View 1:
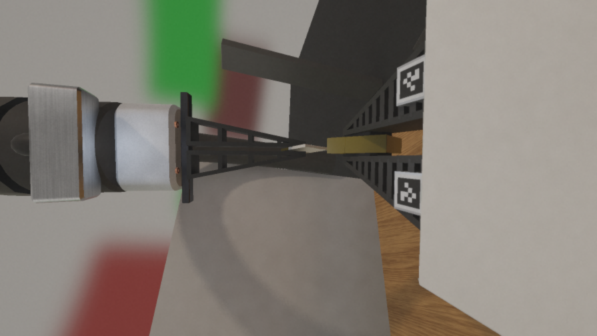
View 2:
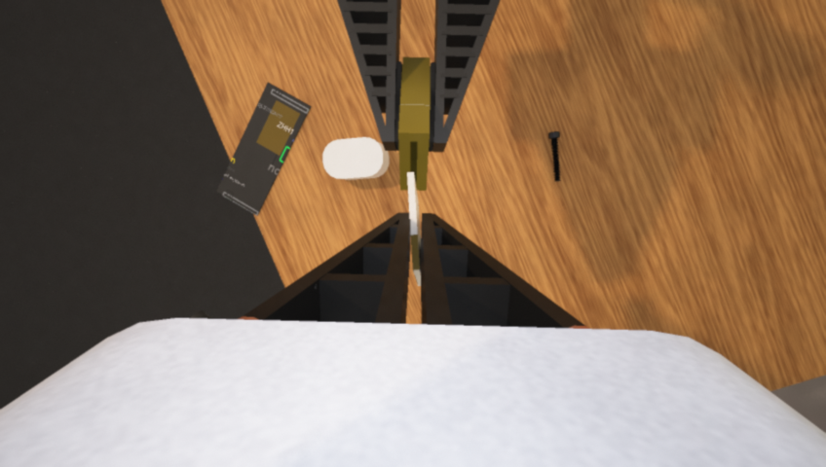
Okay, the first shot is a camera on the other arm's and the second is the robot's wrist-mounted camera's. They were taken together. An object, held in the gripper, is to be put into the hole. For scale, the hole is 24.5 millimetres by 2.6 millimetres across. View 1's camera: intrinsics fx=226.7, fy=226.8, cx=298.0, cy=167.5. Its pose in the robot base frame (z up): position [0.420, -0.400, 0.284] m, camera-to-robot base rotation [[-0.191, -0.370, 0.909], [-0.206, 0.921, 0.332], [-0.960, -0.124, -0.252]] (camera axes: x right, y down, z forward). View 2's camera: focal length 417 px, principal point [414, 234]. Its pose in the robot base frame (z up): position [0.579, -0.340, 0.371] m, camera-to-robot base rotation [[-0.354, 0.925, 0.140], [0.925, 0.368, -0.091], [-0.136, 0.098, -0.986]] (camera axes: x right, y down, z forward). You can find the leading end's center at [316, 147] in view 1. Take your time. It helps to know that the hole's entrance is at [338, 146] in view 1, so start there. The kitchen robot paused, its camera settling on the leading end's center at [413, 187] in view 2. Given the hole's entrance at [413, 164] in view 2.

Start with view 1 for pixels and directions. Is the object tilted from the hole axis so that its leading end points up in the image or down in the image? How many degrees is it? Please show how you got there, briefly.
Leading end at [316, 147]
30 mm back along its center line: [293, 151]
If it were straight, that would be at [288, 148]
The difference has a component of 3.2 px down in the image
At about 1.15 px/mm, that's 3.2 / 1.15 = 2.8 mm
Its tail end leans asin(2.8 / 30) = 5° that way, so its leading end points up in the image
Answer: Up, 5 degrees
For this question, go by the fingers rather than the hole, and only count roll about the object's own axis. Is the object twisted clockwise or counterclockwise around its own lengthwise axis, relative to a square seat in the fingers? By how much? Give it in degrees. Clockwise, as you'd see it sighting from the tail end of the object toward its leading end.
Counterclockwise, 4 degrees
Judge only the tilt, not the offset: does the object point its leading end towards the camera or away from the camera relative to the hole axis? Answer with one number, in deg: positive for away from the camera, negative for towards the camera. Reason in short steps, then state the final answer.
Leading end at [316, 147]
30 mm back along its center line: [293, 151]
If it were straight, that would be at [288, 148]
The difference has a component of 4.6 px away from the camera
At about 0.75 px/mm, that's 4.6 / 0.75 = 6.1 mm
Its tail end leans asin(6.1 / 30) = 12° that way, so its leading end points towards the camera
Answer: -12
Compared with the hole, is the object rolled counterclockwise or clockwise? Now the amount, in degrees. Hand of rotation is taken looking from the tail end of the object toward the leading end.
Counterclockwise, 5 degrees
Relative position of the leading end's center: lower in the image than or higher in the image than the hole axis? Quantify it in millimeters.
Higher, 0.2 mm
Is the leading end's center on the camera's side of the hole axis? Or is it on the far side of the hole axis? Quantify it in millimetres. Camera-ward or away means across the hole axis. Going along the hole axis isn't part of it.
Camera's side, 6.2 mm
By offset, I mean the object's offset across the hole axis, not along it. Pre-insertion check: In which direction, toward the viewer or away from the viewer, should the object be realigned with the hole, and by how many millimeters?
Away from the viewer, 6.2 mm
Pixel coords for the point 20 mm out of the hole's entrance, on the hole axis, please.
[316, 147]
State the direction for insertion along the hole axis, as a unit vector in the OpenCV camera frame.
[0.78, 0.03, -0.63]
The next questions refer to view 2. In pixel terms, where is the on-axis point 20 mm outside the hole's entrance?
[412, 208]
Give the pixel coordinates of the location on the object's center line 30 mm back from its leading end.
[418, 272]
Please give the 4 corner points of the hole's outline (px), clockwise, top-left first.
[410, 141], [417, 141], [416, 184], [410, 184]
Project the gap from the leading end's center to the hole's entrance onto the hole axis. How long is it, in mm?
15.8 mm
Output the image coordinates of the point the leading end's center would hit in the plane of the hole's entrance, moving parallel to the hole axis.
[414, 153]
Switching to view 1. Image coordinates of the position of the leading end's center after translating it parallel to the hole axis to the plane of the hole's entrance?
[334, 146]
